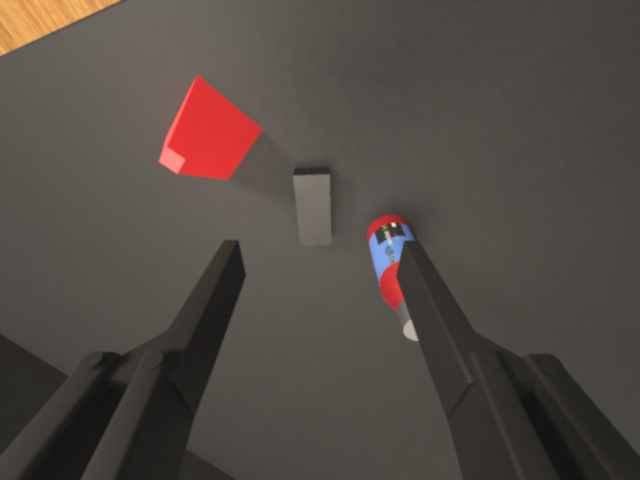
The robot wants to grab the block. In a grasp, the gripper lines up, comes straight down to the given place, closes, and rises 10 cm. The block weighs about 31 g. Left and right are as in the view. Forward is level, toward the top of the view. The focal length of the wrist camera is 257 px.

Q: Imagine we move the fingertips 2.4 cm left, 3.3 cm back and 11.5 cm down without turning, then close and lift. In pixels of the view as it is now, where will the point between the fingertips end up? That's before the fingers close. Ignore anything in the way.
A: [294, 207]

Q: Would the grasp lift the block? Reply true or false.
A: true

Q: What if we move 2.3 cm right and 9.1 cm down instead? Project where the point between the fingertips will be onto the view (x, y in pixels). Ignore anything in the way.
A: [351, 182]

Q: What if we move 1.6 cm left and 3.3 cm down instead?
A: [291, 222]

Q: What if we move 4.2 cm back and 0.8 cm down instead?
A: [320, 307]

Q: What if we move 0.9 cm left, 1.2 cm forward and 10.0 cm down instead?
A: [309, 162]
